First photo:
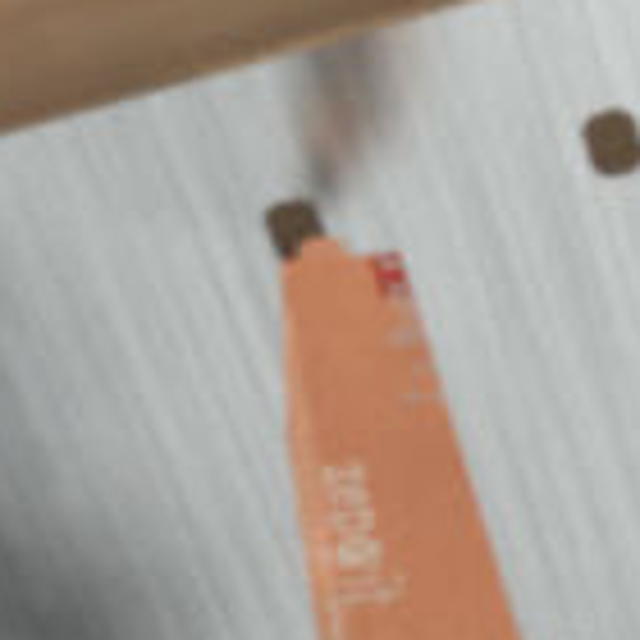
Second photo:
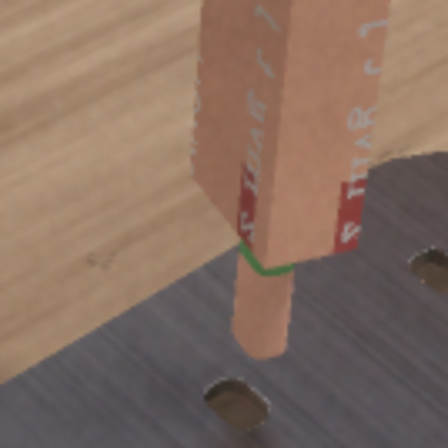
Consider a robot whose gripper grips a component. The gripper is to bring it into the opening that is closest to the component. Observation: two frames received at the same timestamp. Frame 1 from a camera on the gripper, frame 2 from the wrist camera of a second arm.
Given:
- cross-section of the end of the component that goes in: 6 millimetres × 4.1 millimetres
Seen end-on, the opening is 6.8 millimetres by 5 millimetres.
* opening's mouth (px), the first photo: [296, 232]
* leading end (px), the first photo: [324, 267]
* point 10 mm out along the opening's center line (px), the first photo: [294, 295]
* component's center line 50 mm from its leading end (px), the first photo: [400, 603]
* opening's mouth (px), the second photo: [236, 402]
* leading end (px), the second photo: [258, 340]
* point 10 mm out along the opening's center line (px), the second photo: [240, 334]
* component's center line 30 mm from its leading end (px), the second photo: [285, 73]
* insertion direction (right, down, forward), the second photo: [-0.04, 0.67, 0.74]
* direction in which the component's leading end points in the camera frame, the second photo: [-0.09, 0.77, 0.63]
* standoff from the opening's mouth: 7.2 mm
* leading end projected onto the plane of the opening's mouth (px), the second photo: [255, 389]
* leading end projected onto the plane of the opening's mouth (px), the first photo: [324, 223]

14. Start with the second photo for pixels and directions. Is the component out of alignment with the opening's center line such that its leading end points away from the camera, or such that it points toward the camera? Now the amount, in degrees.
toward, 9°

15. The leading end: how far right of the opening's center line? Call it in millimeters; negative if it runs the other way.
1.8

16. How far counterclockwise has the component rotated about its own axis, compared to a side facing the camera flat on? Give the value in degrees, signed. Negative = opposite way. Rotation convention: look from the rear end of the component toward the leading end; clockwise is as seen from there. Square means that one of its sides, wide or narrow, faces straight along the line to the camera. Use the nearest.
30

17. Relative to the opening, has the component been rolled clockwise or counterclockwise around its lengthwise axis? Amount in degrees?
clockwise, 16°

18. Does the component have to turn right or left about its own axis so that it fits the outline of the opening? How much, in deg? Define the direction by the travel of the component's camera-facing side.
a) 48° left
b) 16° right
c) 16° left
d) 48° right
b

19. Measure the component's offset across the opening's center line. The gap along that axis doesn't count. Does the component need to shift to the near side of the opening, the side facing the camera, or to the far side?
near

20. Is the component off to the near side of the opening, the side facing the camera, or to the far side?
far
